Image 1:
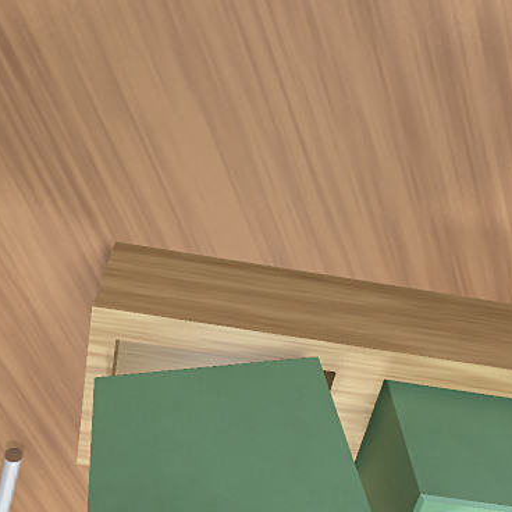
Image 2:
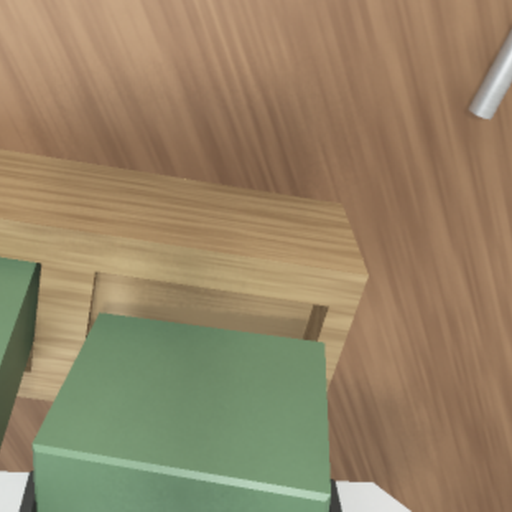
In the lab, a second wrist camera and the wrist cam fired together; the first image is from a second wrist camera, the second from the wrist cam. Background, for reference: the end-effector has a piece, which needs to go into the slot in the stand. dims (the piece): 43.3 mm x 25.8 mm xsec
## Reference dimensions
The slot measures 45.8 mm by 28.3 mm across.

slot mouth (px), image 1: (216, 407)
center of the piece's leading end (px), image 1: (208, 408)
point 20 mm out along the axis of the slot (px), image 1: (211, 487)
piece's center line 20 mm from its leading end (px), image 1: (220, 501)
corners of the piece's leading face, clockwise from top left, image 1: (98, 376), (313, 356), (303, 435), (108, 456)
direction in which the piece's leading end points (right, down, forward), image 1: [-0.14, -0.52, 0.84]
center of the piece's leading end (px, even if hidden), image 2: (206, 381)
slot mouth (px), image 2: (199, 344)
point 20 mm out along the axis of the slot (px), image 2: (200, 428)
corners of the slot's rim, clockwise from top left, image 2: (95, 271), (329, 306), (294, 410), (79, 379)
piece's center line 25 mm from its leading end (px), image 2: (184, 485)
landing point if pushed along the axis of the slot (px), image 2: (206, 361)
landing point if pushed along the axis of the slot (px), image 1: (209, 390)

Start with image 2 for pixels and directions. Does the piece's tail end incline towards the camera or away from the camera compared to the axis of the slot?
towards

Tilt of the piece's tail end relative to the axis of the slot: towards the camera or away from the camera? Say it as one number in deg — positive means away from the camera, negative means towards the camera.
-7

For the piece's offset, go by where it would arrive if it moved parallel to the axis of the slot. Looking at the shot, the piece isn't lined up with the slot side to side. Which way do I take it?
Left

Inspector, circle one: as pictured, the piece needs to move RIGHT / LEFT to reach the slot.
Left

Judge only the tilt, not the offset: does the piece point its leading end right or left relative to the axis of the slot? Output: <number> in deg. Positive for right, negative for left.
9

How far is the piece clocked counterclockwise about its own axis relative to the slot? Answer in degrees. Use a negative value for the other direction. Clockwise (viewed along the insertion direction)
9

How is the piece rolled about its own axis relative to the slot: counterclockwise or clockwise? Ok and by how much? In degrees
counterclockwise, 9 degrees

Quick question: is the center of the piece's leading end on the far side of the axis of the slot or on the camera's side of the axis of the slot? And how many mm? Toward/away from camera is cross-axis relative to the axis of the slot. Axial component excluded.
far side, 5 mm
